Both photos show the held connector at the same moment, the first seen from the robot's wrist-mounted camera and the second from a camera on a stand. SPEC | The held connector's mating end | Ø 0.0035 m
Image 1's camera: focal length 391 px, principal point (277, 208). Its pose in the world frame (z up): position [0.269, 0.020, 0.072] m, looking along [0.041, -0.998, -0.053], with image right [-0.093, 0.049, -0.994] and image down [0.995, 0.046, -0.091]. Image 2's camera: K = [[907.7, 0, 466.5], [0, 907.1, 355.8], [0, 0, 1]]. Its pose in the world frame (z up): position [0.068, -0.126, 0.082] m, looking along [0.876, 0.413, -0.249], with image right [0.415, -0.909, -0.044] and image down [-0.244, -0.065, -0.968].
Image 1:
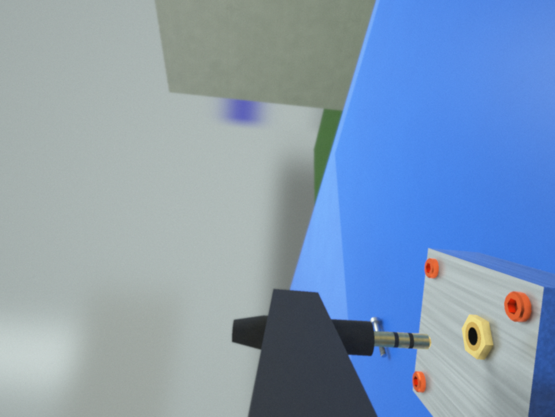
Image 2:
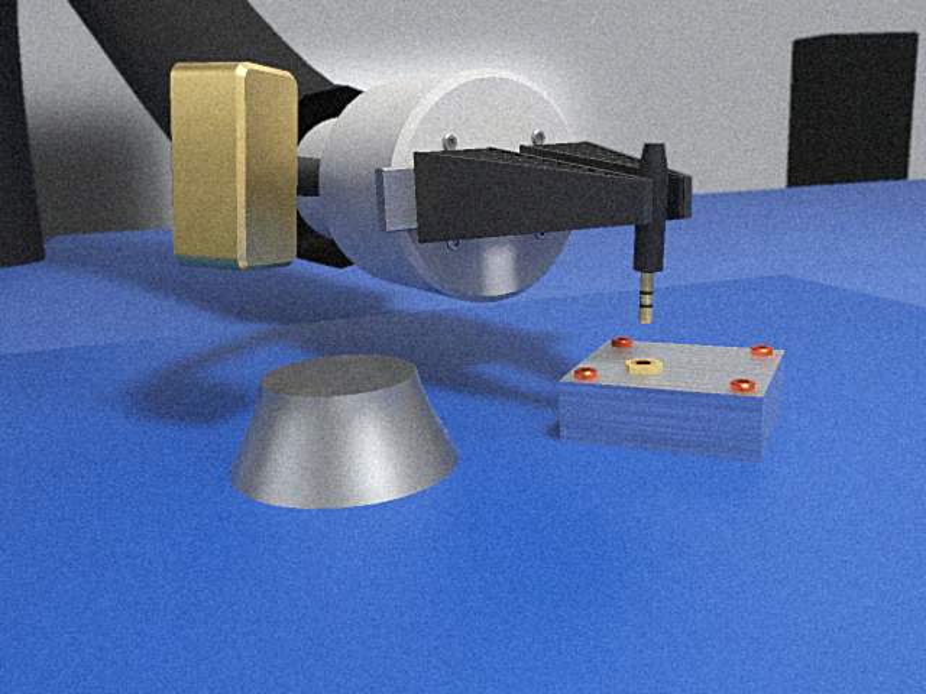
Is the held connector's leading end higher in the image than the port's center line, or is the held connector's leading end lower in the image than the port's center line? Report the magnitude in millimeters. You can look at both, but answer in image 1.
Lower, 2.0 mm

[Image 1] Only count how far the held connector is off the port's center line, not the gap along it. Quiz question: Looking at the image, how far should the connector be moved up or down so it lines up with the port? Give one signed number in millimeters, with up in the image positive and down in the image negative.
+2.0 mm

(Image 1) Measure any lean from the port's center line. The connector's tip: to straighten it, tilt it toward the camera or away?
Away, by 3°.
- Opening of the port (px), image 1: (472, 336)
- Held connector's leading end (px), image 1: (429, 341)
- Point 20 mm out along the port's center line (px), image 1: (390, 330)
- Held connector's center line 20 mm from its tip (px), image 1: (344, 337)
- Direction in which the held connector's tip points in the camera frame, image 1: [1.00, 0.06, 0.01]
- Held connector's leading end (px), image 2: (645, 322)
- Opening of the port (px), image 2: (643, 362)
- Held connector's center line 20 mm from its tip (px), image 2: (648, 247)
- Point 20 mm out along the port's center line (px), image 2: (643, 288)
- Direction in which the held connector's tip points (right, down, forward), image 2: [0.00, 0.97, 0.24]
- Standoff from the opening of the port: 10.5 mm
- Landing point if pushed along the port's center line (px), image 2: (644, 360)
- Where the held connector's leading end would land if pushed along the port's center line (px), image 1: (472, 344)
